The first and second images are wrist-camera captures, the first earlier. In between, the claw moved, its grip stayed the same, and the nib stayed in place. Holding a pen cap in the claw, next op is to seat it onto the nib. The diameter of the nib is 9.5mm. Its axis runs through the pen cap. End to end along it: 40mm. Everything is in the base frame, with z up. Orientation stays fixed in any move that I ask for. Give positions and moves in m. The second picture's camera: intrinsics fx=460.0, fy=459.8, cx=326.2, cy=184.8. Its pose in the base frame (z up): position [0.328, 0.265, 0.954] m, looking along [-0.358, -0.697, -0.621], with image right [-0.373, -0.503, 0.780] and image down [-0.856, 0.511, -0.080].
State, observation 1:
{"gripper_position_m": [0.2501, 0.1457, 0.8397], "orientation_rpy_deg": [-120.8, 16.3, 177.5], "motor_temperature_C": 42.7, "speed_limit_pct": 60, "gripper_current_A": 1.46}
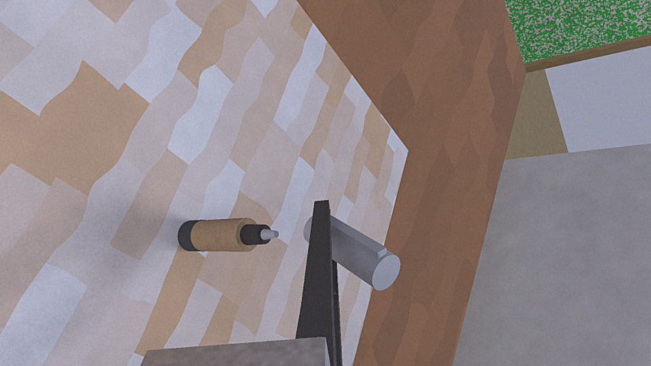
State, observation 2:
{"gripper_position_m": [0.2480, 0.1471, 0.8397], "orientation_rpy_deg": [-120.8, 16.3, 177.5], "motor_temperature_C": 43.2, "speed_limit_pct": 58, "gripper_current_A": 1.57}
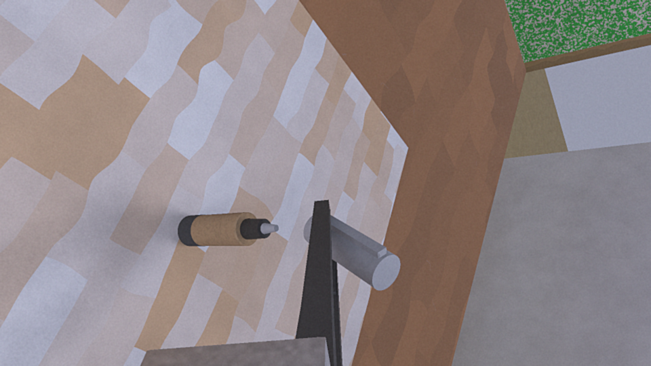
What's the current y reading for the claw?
0.1471 m
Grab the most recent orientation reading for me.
[-120.8, 16.3, 177.5]
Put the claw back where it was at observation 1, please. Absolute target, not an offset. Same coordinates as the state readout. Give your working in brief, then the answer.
Now at [0.2480, 0.1471, 0.8397]
Move by [0.0021, -0.0014, 0.0000]
x: 0.2480 + 0.0021 = 0.2501
y: 0.1471 - 0.0014 = 0.1457
z: 0.8397 + 0.0000 = 0.8397
Answer: [0.2501, 0.1457, 0.8397]
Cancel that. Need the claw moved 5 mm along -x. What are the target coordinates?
[0.2430, 0.1471, 0.8397]
